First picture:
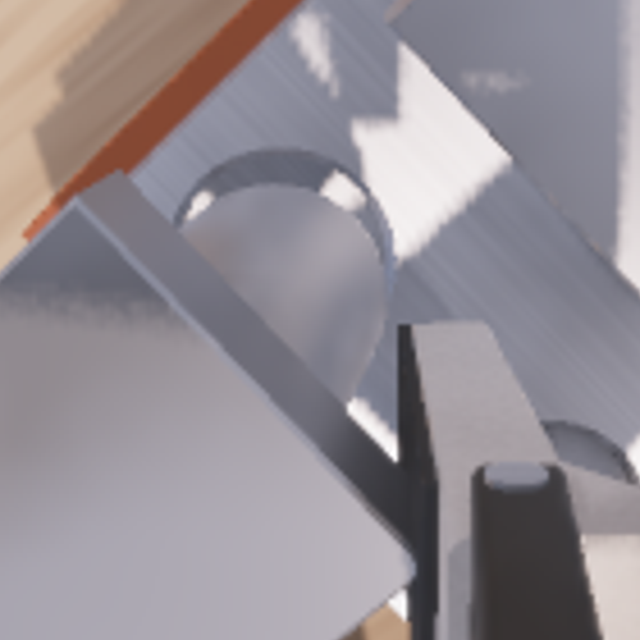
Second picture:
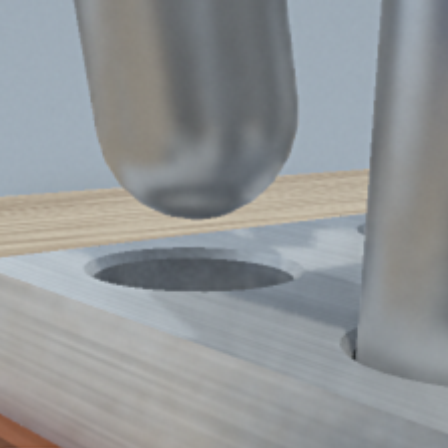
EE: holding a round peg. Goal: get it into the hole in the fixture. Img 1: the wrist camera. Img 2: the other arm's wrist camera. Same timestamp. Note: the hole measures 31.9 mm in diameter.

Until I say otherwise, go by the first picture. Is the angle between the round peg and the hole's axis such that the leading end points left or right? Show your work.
Leading end at (296, 270)
50 mm back along its center line: (211, 378)
If it were straight, that would be at (285, 380)
The difference has a component of 74.4 px left
At about 8.79 px/mm, that's 74.4 / 8.79 = 8.5 mm
Its back end leans asin(8.5 / 50) = 10° that way, so its leading end points right
=> Right
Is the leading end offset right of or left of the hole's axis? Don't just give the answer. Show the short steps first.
Leading end at (296, 270), hole at (281, 262)
Gap along the axis ≈ 8.1 mm
Pushed straight in, it lands at (297, 257)
Its miss has a component of 16.0 px right
Scale that way ≈ 6.62 px/mm
Offset = 16.0 / 6.62 = 2.4 mm
=> Right
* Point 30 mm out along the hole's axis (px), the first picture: (273, 318)
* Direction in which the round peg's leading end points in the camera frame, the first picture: [0.18, -0.31, 0.94]
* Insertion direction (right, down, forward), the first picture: [0.01, -0.31, 0.95]
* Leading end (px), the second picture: (210, 215)
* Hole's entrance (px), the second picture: (193, 267)
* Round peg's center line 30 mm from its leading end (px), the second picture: (181, 12)
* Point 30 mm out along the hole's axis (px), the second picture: (197, 67)
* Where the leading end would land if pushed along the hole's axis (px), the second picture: (209, 267)
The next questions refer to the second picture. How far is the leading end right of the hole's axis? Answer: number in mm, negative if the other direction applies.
2.5
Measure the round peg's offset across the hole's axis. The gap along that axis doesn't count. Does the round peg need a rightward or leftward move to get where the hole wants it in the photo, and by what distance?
Leftward, 2.5 mm
